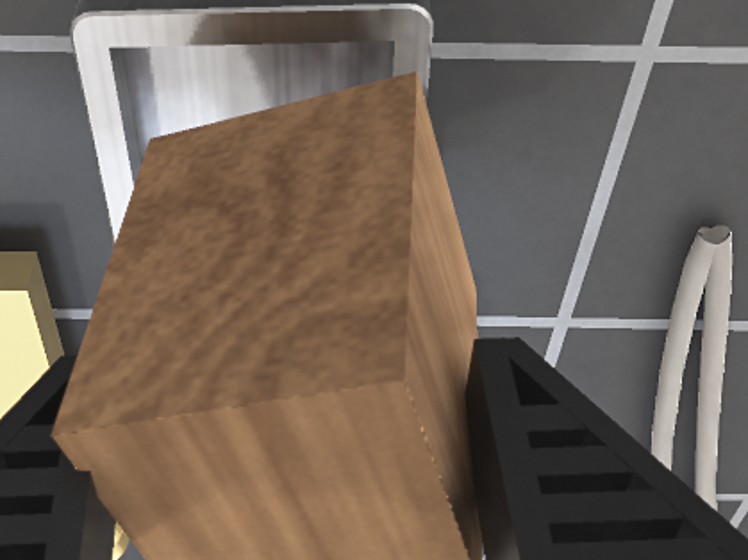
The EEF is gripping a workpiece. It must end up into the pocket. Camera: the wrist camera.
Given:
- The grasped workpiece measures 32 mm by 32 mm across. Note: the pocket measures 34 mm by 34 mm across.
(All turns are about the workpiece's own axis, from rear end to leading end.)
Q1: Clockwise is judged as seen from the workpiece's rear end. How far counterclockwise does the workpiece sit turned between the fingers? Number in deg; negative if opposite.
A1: 17
